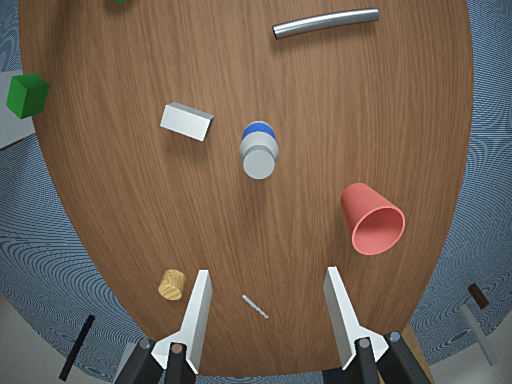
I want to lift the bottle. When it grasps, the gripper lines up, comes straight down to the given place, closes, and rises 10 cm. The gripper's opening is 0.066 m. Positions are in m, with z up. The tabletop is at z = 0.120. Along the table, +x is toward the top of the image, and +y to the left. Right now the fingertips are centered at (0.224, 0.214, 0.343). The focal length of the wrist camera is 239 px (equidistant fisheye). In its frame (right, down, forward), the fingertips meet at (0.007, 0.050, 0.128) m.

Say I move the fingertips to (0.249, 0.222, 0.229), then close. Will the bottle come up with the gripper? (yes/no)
yes
